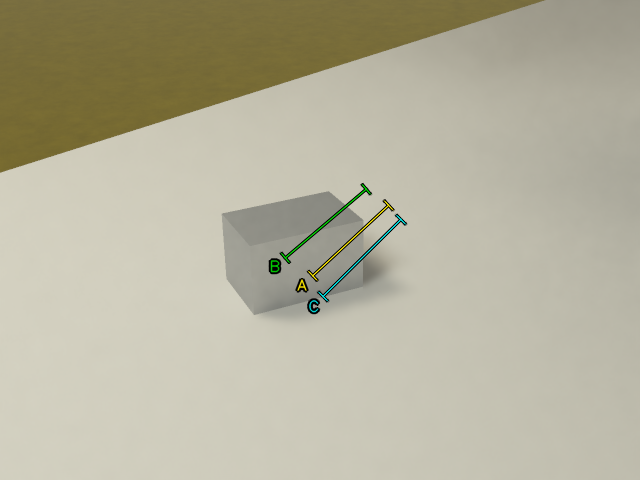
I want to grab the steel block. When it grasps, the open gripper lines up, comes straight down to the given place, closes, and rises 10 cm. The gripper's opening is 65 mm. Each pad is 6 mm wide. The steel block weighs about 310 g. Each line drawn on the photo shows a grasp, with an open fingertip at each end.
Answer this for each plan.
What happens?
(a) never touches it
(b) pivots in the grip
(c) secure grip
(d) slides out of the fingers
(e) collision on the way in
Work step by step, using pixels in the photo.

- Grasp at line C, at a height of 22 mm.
Open fingertips: [323, 296] and [400, 219]
Way in: clear.
Between the pads: nothing. They close 4 mm to the side of it.
Answer: a
